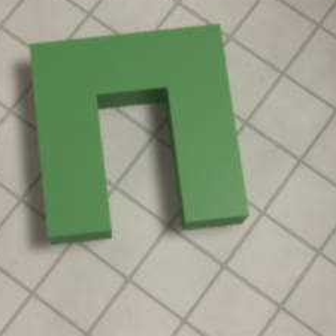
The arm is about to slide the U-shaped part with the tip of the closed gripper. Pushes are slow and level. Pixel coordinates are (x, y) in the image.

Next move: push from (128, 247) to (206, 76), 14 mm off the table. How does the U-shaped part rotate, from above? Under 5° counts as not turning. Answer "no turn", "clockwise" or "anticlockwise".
anticlockwise
